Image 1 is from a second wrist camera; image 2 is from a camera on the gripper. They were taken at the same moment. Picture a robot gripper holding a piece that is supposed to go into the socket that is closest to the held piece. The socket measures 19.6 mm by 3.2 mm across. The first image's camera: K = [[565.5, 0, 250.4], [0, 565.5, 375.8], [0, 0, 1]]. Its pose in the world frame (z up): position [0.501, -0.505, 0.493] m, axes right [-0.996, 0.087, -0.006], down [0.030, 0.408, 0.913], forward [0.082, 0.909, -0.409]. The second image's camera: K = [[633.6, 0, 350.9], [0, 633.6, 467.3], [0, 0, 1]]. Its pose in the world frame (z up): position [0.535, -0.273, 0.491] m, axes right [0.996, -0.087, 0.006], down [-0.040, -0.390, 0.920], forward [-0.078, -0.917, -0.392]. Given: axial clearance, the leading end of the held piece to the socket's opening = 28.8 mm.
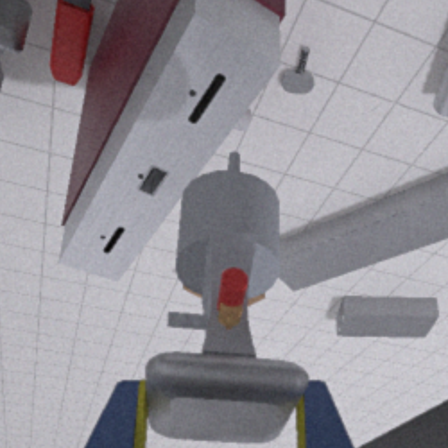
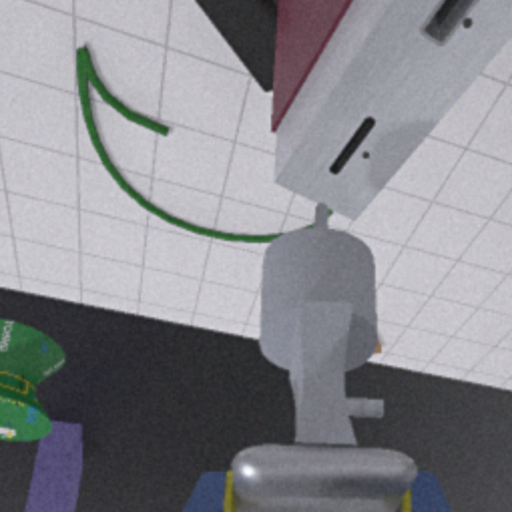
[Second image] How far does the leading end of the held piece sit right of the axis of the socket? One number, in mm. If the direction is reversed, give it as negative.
-8.0
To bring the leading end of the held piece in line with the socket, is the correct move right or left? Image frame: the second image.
Right
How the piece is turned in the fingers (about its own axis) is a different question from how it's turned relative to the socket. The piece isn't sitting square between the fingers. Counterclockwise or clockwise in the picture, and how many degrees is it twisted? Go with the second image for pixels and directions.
Clockwise, 8°
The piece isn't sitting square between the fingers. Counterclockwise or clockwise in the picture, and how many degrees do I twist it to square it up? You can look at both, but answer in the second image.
Counterclockwise, 8°
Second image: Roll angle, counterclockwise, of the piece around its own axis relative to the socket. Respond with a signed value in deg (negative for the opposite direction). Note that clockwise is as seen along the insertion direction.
25
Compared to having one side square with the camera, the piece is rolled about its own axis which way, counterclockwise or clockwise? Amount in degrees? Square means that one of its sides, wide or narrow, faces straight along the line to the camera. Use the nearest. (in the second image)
5° clockwise
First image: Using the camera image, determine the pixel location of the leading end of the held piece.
[231, 177]
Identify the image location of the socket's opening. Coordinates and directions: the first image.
[206, 99]
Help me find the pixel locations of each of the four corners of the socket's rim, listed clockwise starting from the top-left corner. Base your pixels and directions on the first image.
[217, 72], [227, 77], [195, 124], [186, 120]
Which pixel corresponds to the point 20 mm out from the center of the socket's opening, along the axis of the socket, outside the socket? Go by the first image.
[203, 151]
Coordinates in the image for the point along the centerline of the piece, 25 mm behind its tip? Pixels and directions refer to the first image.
[228, 252]
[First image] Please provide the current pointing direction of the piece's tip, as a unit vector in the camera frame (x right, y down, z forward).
[0.02, -0.90, 0.43]
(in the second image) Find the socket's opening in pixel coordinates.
[351, 146]
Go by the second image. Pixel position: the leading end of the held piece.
[318, 232]
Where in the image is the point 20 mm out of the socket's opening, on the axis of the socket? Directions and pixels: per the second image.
[352, 206]
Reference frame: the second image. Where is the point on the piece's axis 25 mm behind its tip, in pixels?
[318, 321]
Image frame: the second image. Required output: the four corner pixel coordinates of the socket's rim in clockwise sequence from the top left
[367, 115], [378, 121], [337, 175], [327, 170]
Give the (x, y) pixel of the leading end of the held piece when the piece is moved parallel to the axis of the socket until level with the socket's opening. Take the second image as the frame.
[320, 144]
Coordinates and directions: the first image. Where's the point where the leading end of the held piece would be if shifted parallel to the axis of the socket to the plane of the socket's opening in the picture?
[233, 101]
